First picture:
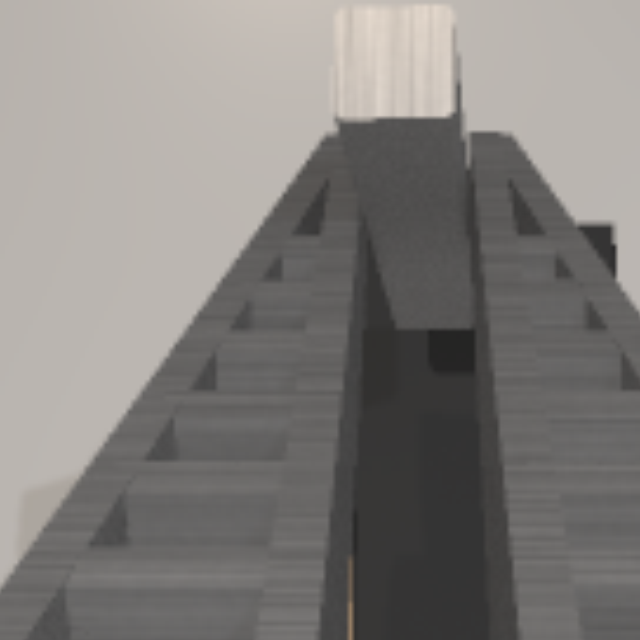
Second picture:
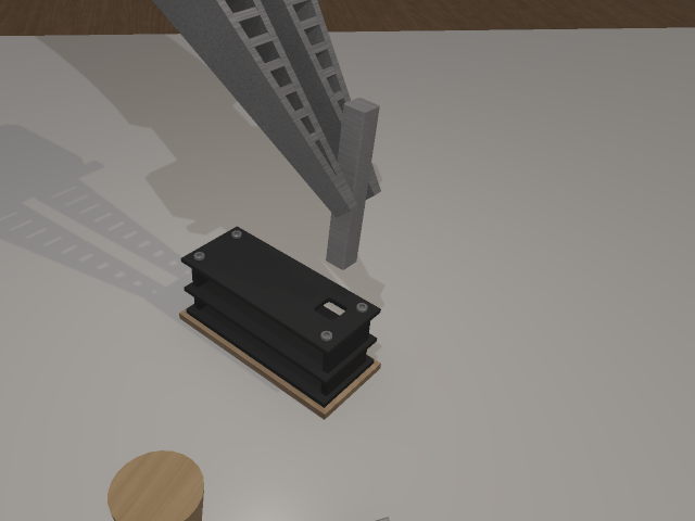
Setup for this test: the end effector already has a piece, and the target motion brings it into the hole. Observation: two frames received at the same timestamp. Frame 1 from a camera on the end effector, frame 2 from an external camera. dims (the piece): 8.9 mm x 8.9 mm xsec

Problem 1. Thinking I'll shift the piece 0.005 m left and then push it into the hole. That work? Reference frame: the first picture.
No. That move goes the wrong way. Swing the piece's back end 3.3° right, pivoting on its lower end. Move the piece 0.005 m right. Then slide it straight in.
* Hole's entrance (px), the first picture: [469, 334]
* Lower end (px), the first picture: [435, 290]
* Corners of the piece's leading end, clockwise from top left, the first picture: [395, 252], [474, 251], [475, 329], [394, 330]
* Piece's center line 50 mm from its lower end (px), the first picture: [405, 127]
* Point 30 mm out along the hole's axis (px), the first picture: [478, 270]
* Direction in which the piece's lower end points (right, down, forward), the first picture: [0.06, 0.34, 0.94]
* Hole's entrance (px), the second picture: [330, 308]
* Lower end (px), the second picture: [341, 260]
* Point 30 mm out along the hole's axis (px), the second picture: [335, 248]
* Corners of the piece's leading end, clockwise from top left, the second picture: [324, 260], [339, 251], [357, 261], [343, 270]
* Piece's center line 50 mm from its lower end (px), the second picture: [357, 141]
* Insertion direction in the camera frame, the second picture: [-0.07, 0.79, 0.62]
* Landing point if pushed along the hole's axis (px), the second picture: [337, 303]
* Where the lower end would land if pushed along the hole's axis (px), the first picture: [433, 334]
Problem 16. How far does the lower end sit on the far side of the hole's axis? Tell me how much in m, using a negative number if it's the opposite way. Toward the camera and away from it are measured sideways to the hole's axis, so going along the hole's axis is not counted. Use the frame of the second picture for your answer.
0.004
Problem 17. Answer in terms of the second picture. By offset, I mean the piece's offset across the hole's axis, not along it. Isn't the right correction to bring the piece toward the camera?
Yes
